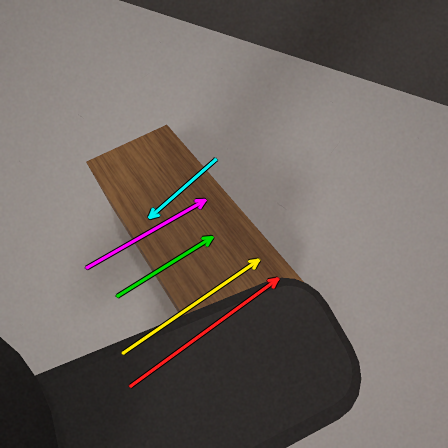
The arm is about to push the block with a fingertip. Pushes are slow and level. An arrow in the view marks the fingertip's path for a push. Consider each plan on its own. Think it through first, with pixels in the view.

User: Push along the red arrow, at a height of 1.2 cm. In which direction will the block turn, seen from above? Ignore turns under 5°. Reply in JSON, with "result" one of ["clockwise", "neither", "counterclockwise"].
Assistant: Center of mass: (188, 237)
Path: (130, 386) to (277, 279)
Looking along the push, its line passes 5.2 cm right of the center of mass.
Pushing on the right turns it counterclockwise.
Answer: {"result": "counterclockwise"}

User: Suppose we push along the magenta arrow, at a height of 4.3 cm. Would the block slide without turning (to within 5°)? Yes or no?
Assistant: Center of mass: (188, 237)
Path: (87, 267) to (204, 200)
Looking along the push, its line passes 0.8 cm left of the center of mass.
Pushing on the left turns it clockwise.
Answer: No
